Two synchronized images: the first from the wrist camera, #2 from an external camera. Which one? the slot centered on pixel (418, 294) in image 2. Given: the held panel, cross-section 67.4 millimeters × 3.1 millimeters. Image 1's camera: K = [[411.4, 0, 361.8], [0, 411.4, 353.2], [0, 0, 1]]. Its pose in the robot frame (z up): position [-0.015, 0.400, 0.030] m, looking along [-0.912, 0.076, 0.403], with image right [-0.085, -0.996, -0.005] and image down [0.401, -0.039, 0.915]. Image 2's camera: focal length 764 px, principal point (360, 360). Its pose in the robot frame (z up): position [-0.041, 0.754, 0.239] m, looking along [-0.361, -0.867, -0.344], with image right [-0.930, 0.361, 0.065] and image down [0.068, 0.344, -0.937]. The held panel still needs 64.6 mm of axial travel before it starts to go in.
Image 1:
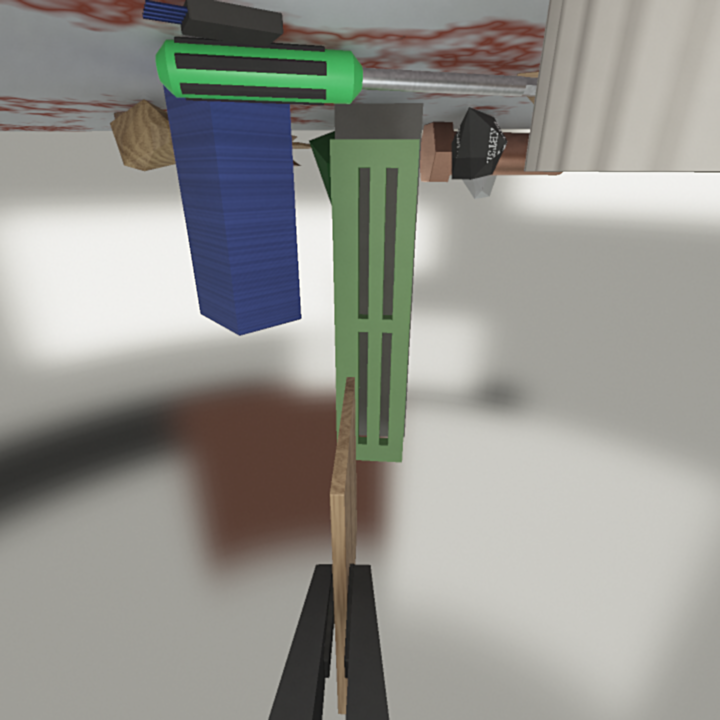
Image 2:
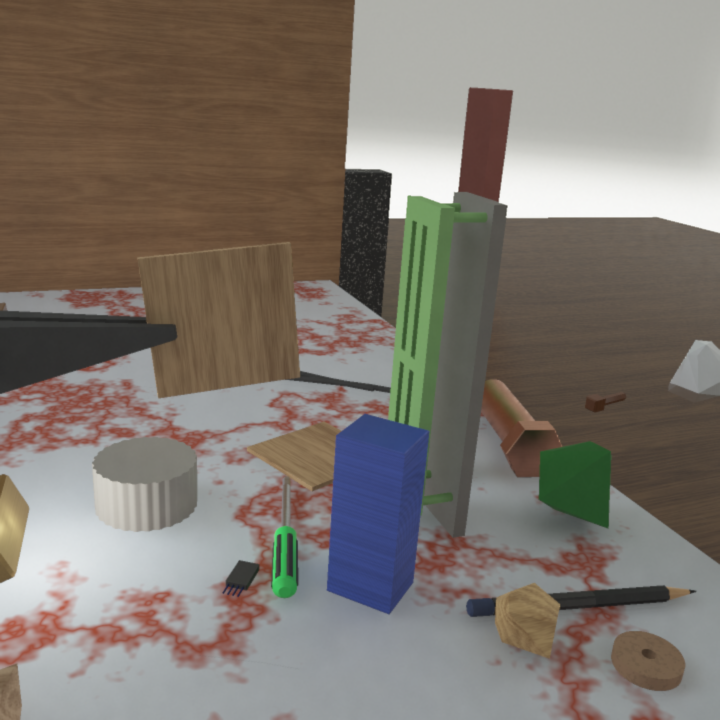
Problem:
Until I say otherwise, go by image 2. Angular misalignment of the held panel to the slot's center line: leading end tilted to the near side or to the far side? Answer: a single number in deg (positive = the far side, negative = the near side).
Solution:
-6
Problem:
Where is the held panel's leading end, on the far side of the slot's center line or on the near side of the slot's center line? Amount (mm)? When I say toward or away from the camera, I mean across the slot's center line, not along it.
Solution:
far side, 3.2 mm
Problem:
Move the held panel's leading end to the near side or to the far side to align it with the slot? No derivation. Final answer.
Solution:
near side
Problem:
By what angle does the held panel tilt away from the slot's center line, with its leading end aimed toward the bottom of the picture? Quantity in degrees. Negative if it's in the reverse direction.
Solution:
-5
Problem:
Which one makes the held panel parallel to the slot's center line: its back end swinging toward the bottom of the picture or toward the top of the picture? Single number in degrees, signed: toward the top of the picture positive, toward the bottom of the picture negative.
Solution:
5
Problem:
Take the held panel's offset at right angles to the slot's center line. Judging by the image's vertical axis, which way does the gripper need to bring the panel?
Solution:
Up
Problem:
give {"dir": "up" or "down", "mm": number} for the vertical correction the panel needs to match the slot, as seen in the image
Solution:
{"dir": "up", "mm": 6.0}
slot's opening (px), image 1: (362, 391)
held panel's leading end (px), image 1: (352, 456)
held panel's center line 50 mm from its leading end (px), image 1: (345, 554)
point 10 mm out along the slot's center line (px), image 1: (361, 401)
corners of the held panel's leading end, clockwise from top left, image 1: (346, 376), (354, 376), (356, 526), (349, 526)
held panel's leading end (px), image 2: (295, 311)
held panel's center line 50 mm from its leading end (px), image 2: (190, 324)
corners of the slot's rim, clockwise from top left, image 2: (422, 224), (427, 226), (414, 359), (410, 356)
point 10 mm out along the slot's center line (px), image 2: (400, 294)
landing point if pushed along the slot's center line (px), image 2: (416, 305)
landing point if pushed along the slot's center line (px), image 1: (365, 380)
